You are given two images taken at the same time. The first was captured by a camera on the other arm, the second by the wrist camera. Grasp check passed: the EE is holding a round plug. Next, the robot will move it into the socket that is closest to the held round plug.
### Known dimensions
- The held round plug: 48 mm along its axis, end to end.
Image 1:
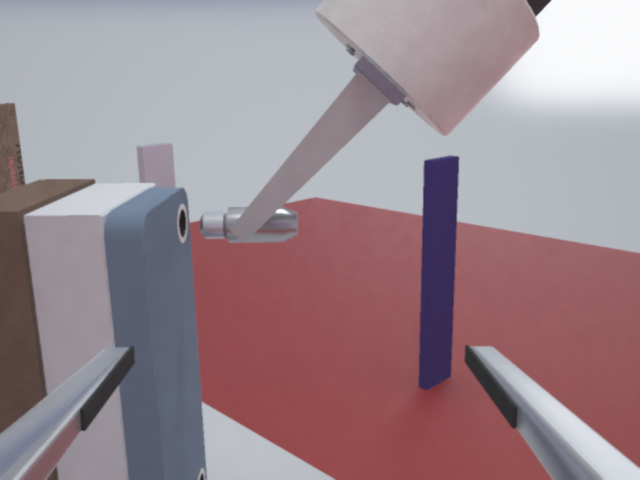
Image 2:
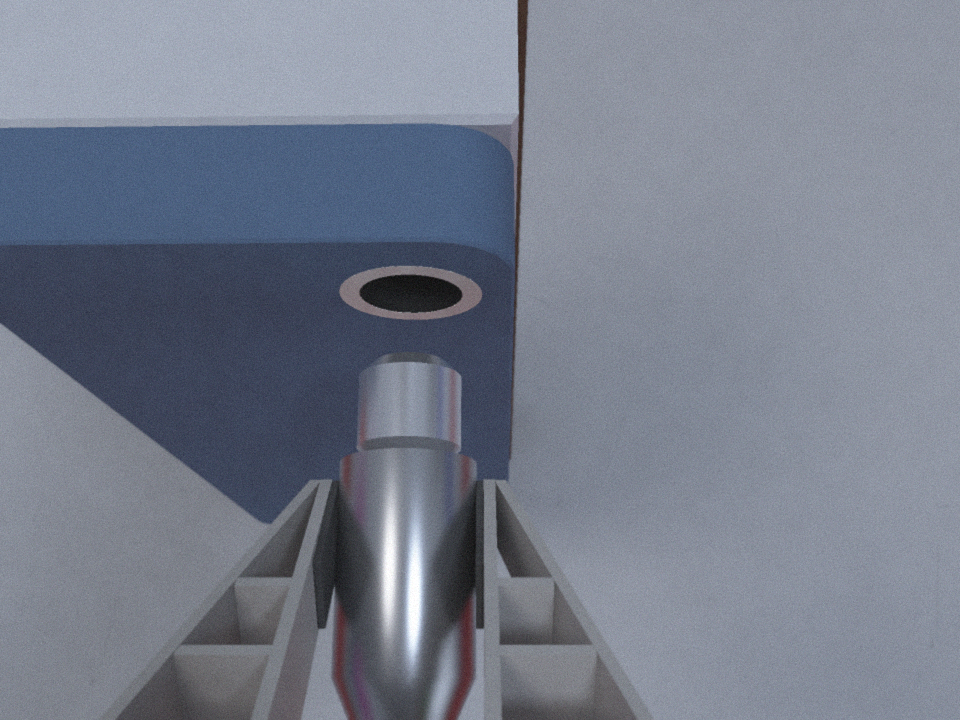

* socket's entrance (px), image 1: (182, 223)
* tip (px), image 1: (201, 224)
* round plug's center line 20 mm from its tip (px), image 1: (241, 224)
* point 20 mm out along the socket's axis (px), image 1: (222, 223)
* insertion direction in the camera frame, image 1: [-1.00, 0.01, 0.05]
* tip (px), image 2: (410, 363)
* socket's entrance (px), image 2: (411, 294)
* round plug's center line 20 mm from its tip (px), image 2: (407, 509)
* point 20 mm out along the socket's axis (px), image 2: (407, 434)
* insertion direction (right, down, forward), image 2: [0.00, -0.95, 0.31]
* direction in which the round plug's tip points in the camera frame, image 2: [0.00, -0.95, 0.31]
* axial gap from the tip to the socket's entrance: 9.8 mm
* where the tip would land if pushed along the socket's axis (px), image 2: (412, 296)
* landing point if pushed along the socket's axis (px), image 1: (182, 225)
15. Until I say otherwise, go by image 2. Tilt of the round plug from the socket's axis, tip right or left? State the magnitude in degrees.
0°
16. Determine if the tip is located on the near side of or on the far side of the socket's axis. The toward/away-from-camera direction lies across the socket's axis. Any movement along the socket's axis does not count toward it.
far side
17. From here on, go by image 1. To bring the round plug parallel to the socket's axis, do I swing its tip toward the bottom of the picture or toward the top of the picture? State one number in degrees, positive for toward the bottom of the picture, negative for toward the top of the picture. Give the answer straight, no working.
0
